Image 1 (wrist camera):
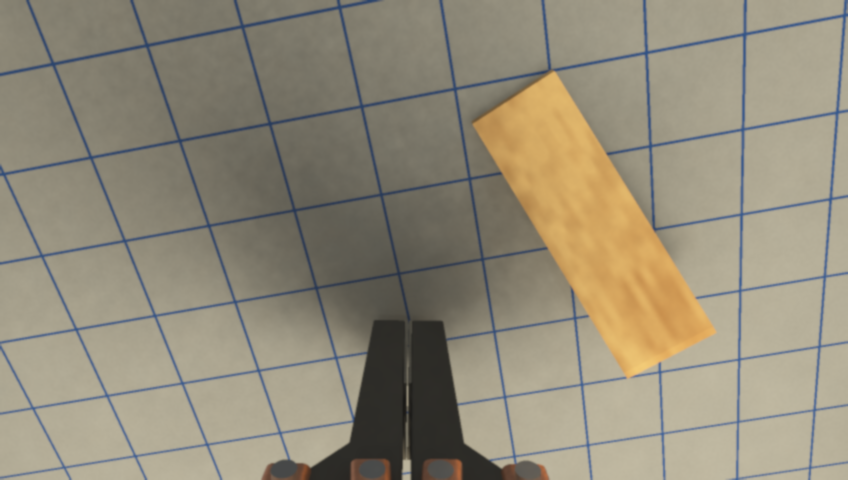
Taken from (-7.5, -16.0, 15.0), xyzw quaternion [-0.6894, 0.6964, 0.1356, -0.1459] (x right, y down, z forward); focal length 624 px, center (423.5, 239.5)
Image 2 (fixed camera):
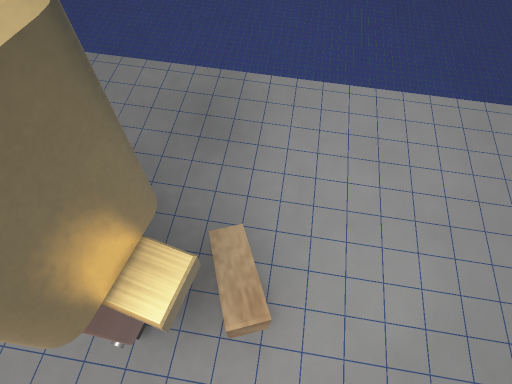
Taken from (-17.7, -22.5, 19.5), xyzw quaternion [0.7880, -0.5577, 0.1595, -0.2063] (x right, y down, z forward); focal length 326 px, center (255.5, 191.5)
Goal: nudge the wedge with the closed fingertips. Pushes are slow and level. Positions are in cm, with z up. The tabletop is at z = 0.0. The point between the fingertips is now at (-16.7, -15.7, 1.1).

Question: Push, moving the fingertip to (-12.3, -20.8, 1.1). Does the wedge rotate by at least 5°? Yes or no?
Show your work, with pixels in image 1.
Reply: The push goes from (408, 356) to (619, 193).
In image 1, it goes mostly right.
The center of mass is at (601, 244).
The push's line passes above the center of mass.
Pushing right, above the center of mass, turns it clockwise.
Answer: Yes
